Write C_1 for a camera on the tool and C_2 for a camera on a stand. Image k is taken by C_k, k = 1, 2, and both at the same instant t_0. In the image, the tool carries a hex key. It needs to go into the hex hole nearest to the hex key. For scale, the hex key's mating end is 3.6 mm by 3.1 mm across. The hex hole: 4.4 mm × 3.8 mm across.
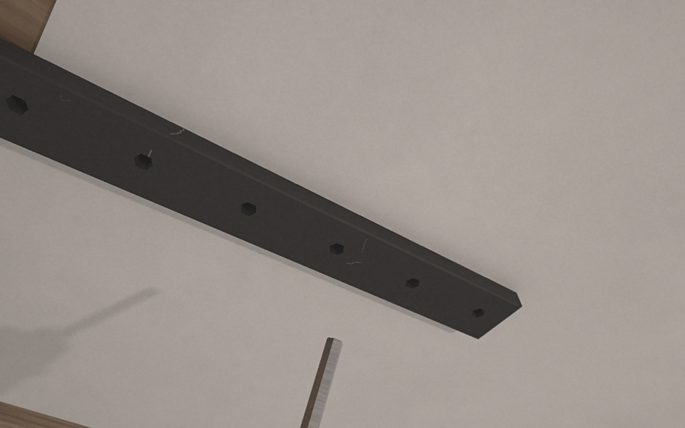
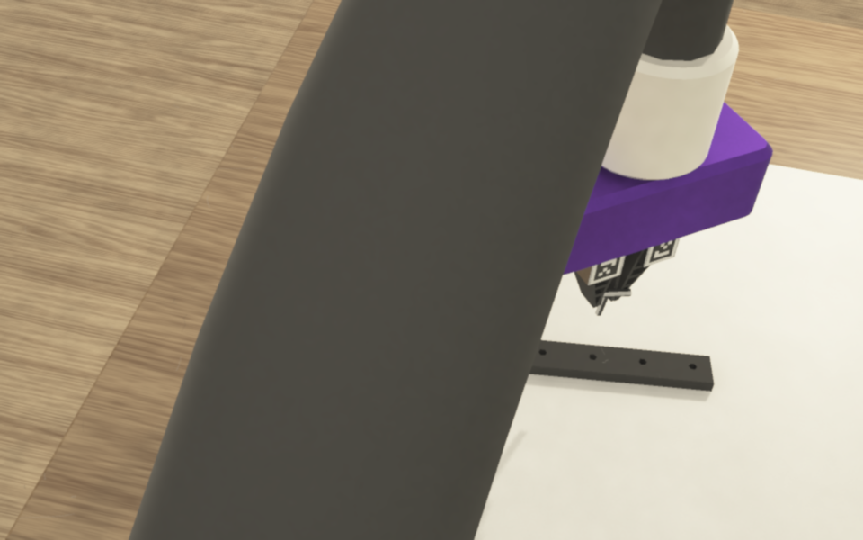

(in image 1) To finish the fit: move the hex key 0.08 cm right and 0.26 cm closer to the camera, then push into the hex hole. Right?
Not yet. That move goes the wrong way. Swing the hex key's back end 17.7° right and 22.5° closer to the camera, pivoting on its leading end. Roll it 6.7° clockwise, as seen from its back end. Shift the hex key 0.08 cm right and 0.26 cm farther from the camera. Then slide it straight in.
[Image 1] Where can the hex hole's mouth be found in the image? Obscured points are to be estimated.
[336, 249]
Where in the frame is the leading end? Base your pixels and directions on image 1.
[335, 340]
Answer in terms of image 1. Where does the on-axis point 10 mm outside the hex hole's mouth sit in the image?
[337, 277]
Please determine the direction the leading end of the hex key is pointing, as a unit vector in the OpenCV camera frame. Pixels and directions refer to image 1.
[0.28, -0.84, 0.46]
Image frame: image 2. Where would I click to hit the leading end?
[598, 312]
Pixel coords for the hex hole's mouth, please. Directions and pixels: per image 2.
[592, 357]
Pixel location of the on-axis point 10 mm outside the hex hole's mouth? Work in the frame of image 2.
[596, 343]
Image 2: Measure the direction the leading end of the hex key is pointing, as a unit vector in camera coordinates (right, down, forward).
[0.02, 0.32, 0.95]
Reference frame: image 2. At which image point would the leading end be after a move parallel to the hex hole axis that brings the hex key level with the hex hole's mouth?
[588, 354]
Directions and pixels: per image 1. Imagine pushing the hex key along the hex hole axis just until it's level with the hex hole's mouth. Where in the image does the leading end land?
[333, 242]
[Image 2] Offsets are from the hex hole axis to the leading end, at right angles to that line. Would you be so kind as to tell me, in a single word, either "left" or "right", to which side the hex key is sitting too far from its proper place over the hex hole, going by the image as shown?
left
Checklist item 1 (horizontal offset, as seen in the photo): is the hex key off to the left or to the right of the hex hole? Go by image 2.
Left
